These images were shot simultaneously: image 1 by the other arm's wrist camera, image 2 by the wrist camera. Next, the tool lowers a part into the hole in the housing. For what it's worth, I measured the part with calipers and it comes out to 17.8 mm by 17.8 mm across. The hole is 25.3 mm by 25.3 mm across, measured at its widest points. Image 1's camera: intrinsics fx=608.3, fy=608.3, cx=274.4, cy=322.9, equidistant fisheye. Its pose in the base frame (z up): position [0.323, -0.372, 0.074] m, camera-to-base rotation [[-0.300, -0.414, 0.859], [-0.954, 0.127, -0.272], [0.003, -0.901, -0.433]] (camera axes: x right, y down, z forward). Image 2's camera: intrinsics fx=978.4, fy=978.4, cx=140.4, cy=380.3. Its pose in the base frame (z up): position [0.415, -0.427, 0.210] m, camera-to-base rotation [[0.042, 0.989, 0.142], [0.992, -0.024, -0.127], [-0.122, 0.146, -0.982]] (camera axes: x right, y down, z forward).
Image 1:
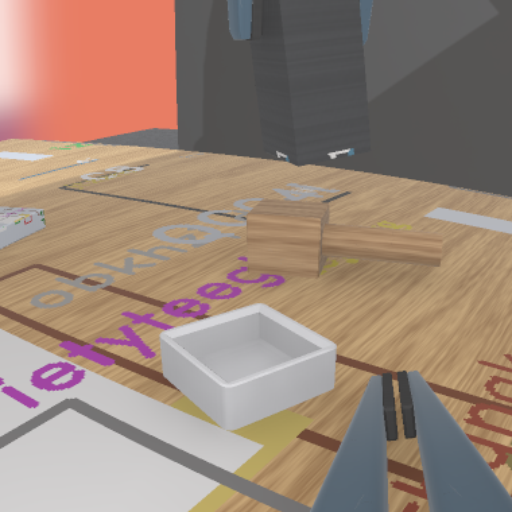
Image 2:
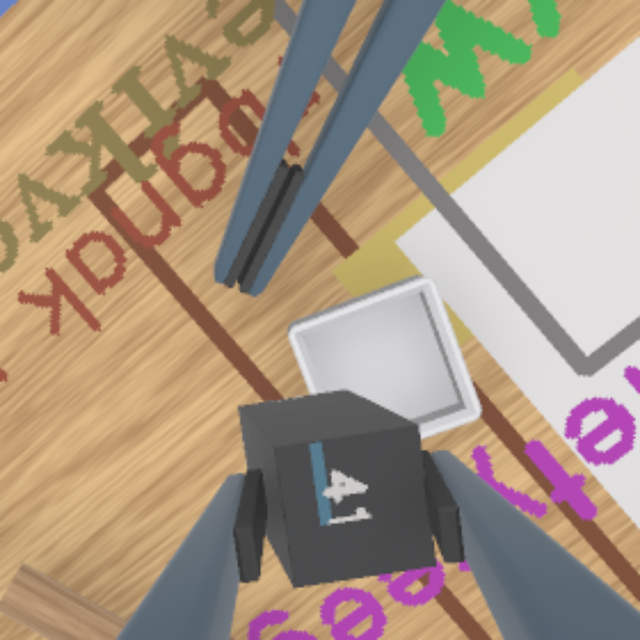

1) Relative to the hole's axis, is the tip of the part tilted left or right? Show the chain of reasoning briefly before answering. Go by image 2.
Tip at (299, 451)
30 mm back along its center line: (338, 490)
If it were straight, that would be at (307, 500)
The difference has a component of 30.7 px right
At about 7.67 px/mm, that's 30.7 / 7.67 = 4.0 mm
Its tail end leans asin(4.0 / 30) = 8° that way, so its tip points left
Final answer: left
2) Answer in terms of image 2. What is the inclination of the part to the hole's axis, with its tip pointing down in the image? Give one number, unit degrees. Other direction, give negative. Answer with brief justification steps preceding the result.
Tip at (299, 451)
30 mm back along its center line: (338, 490)
If it were straight, that would be at (307, 500)
The difference has a component of 10.5 px up in the image
At about 7.34 px/mm, that's 10.5 / 7.34 = 1.4 mm
Its tail end leans asin(1.4 / 30) = 3° that way, so its tip points down in the image
Final answer: 3
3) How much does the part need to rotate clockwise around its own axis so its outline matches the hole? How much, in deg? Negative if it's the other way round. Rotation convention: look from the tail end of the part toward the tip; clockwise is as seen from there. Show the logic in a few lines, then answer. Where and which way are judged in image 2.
Across its tip, its midline runs from (245, 459) to (353, 442)
Matched to the hole, that would run from (248, 471) to (350, 431)
So it's rolled about 13° clockwise
Final answer: -13
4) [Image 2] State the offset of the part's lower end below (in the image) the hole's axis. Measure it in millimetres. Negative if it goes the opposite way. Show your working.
Tip at (299, 451), hole at (384, 373)
Gap along the axis ≈ 40.9 mm
Pushed straight in, it lands at (292, 407)
Its miss has a component of 36.0 px down in the image
Scale that way ≈ 4.89 px/mm
Offset = 36.0 / 4.89 = 7.4 mm
Final answer: 7.4
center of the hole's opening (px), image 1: (245, 338)
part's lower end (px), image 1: (315, 151)
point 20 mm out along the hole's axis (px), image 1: (244, 256)
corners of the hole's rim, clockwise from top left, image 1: (171, 333), (258, 307), (323, 344), (229, 378)
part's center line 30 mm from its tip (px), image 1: (302, 18)
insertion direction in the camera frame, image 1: [0.00, 0.90, 0.43]
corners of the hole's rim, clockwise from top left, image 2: (302, 337), (424, 291), (467, 409), (346, 452)
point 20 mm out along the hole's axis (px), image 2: (398, 388)
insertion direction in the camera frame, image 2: [0.12, -0.15, 0.98]
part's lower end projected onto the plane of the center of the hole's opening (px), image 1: (311, 317)
